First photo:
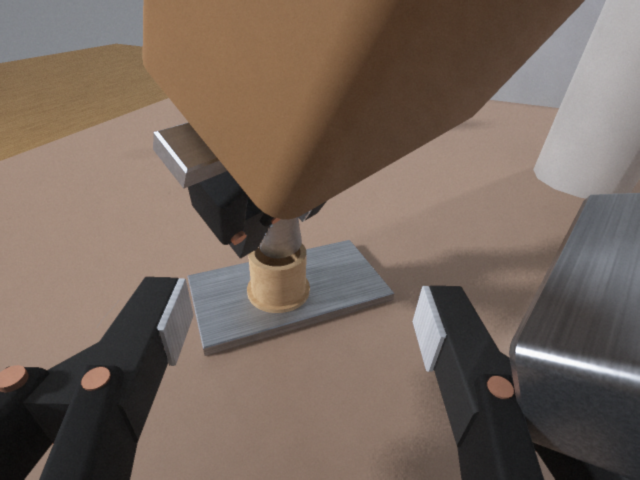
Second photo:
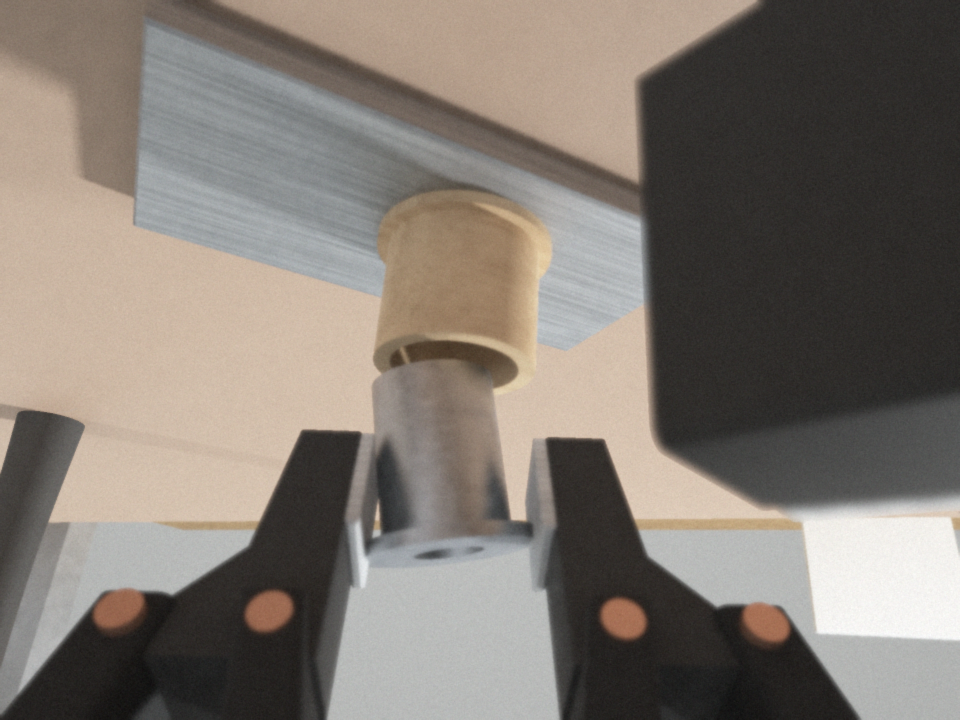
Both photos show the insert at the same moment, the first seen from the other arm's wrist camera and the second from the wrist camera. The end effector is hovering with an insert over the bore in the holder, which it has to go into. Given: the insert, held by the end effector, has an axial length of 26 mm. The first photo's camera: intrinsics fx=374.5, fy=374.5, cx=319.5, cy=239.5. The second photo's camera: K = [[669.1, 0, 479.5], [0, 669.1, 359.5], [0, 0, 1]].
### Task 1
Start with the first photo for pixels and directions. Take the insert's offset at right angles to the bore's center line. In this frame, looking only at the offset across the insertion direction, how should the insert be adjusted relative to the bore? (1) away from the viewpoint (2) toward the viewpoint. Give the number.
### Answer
2
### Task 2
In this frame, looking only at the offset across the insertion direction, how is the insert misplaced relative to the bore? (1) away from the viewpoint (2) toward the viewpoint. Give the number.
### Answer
1
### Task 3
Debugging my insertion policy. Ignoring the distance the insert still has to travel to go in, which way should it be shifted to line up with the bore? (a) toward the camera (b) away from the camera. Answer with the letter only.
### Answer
a
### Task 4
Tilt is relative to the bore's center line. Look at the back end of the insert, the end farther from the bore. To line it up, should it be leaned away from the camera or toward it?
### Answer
Away
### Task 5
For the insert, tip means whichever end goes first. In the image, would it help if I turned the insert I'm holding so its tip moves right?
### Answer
No
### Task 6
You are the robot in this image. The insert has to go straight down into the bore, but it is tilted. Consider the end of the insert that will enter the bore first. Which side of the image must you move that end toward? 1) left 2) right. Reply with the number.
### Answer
1
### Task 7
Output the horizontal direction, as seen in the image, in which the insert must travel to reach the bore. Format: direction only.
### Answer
left
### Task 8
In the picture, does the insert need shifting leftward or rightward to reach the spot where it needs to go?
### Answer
It needs shifting leftward.
